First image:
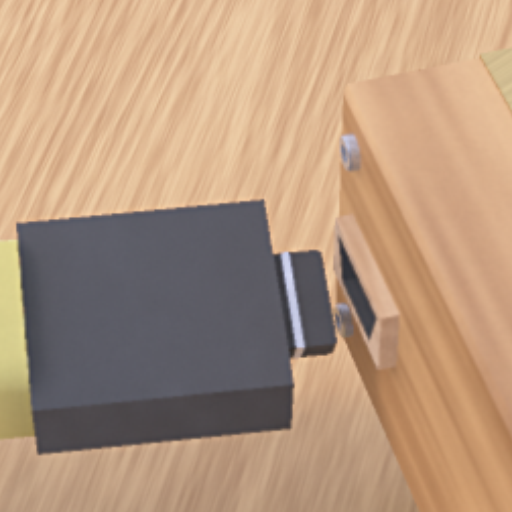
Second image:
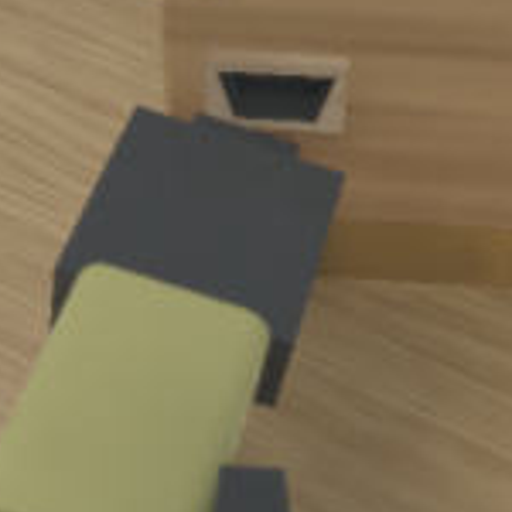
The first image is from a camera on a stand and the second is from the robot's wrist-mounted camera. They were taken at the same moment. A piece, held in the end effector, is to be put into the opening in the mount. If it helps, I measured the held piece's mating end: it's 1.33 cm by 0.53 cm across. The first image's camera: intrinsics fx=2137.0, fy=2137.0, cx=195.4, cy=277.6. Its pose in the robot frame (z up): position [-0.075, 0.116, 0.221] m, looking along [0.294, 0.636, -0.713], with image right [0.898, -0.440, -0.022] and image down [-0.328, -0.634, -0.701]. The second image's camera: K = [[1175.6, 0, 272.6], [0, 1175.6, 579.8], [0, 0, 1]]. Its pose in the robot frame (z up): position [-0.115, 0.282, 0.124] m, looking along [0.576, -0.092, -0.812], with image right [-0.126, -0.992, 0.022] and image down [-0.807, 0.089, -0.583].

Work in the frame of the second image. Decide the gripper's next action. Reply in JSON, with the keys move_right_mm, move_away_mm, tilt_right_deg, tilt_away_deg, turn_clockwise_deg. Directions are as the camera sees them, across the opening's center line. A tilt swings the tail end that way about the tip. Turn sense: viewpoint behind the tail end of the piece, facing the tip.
{"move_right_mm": 3.0, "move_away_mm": -5.7, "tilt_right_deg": 9, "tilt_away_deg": -1, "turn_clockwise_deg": -11}
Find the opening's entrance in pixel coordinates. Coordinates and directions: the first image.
[356, 293]
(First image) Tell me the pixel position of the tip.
[328, 307]
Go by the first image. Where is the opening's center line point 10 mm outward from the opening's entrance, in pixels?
[273, 310]
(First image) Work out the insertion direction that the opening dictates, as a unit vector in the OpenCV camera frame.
[0.97, -0.20, 0.17]
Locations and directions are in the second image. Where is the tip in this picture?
[245, 145]
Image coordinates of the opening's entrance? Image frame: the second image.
[275, 97]
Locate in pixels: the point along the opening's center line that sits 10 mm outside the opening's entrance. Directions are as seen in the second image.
[270, 146]
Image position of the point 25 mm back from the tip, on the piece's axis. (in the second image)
[194, 275]
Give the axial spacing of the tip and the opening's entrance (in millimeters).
2
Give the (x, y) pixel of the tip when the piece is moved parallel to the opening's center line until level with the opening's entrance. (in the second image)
[246, 135]
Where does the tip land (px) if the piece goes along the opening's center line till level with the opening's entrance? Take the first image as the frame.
[345, 304]
